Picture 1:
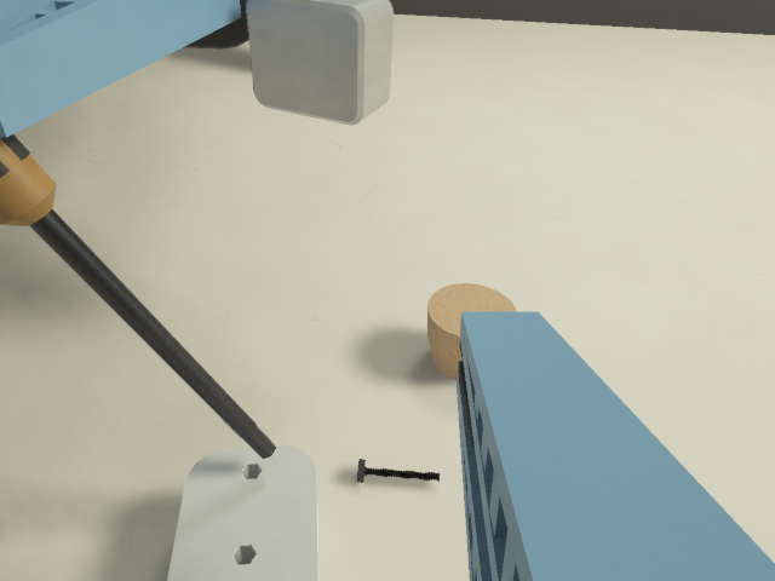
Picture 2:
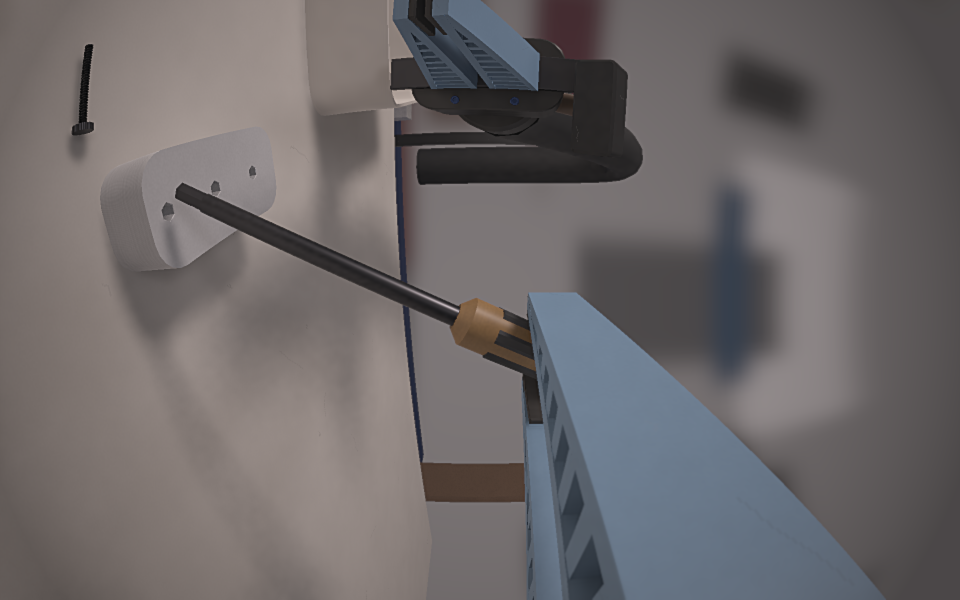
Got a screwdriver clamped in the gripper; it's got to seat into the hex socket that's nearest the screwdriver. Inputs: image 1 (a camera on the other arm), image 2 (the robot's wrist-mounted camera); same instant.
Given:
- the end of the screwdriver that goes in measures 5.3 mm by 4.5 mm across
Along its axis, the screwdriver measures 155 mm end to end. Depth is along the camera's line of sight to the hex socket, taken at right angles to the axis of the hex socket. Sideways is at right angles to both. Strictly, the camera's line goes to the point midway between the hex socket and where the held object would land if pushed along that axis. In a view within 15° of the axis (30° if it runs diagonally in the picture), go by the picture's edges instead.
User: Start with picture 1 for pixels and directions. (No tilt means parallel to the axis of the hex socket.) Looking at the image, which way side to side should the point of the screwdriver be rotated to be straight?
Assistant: Left

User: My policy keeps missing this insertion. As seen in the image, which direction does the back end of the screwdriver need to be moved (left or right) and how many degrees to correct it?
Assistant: Right, 27 degrees

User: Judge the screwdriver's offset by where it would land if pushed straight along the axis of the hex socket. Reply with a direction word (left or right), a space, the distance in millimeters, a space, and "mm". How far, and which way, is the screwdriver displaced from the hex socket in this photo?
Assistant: right 5.2 mm

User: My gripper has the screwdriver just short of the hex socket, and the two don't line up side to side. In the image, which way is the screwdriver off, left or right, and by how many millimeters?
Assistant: Right, 5.2 mm
